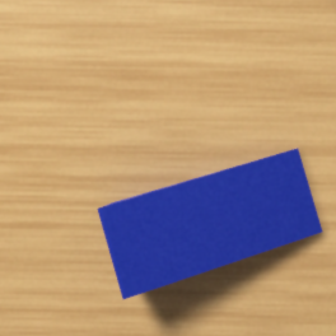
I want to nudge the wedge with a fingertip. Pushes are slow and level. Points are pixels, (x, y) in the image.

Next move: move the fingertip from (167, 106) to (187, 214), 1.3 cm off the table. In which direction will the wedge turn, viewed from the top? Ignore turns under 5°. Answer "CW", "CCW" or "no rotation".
no rotation
